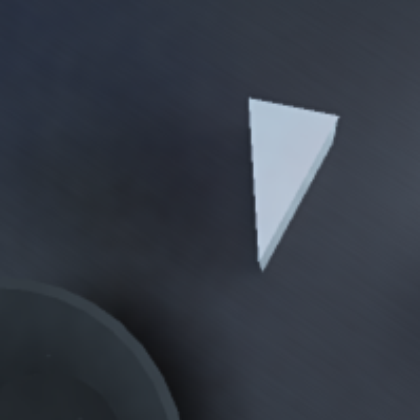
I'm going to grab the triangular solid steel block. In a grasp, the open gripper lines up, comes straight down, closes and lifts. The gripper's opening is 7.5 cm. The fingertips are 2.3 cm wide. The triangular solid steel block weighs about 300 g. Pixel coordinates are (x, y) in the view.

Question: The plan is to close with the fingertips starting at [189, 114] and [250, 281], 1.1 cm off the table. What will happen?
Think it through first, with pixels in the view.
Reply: Way in: clear.
The fingers overlap it by 2.4 cm from their tips.
Width at the pads: 1.6 cm
Once gripped, the pads press on it about 15° from head-on.
Weight: about 300 g
Center of mass: [282, 168], 3.3 cm horizontally from the middle of where it's gripped
The pads can hold that.
Answer: It's held firmly, and lifts cleanly.
